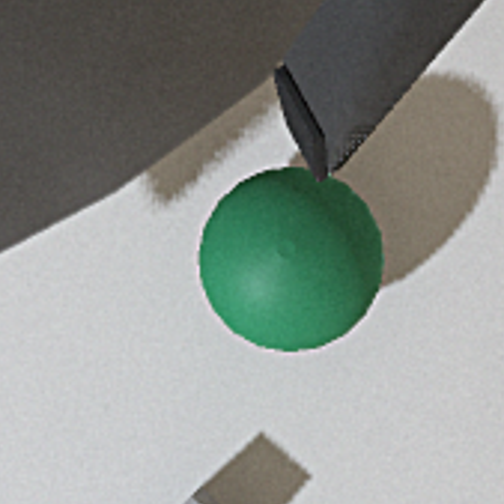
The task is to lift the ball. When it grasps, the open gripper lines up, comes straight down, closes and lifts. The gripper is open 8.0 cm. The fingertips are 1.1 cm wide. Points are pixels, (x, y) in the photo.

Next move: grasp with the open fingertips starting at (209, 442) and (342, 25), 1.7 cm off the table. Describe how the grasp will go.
It's held firmly, and lifts cleanly.
